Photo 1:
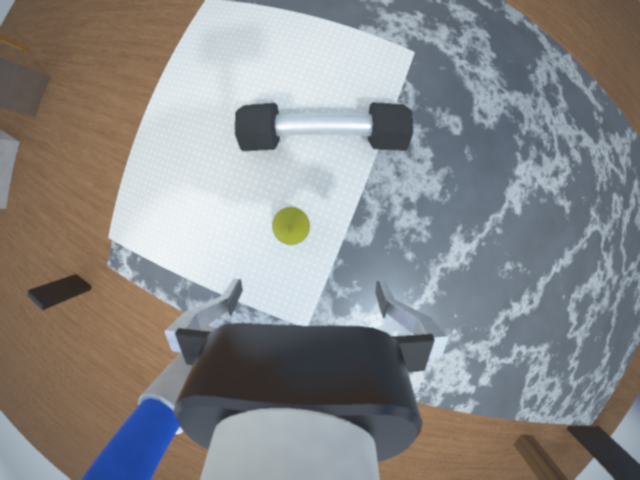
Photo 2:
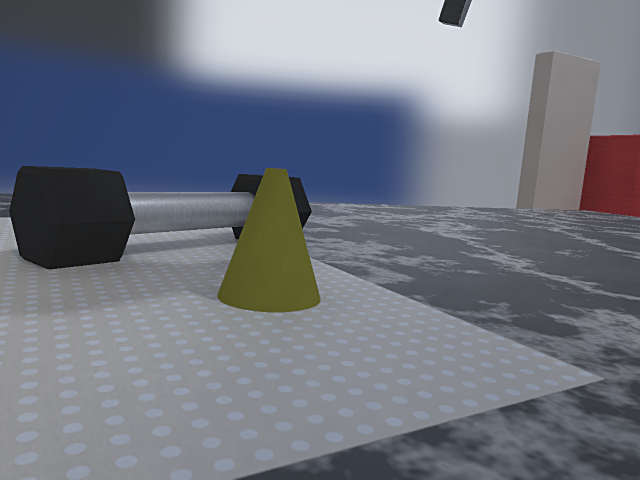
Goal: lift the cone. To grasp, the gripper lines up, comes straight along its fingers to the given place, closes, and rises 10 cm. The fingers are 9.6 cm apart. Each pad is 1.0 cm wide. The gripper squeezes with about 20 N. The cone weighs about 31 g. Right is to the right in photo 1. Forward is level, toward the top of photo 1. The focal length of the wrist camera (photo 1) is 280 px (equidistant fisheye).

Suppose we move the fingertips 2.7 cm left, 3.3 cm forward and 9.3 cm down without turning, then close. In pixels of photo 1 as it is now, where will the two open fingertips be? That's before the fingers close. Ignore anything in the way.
(241, 228) and (333, 228)

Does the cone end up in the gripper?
Yes.

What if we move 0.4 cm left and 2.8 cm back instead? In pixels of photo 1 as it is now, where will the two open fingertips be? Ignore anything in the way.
(240, 319) and (368, 322)

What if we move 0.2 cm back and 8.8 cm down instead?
(266, 263) and (359, 264)

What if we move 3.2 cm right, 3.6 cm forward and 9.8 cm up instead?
(247, 265) and (501, 264)

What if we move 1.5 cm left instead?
(223, 284) and (354, 286)
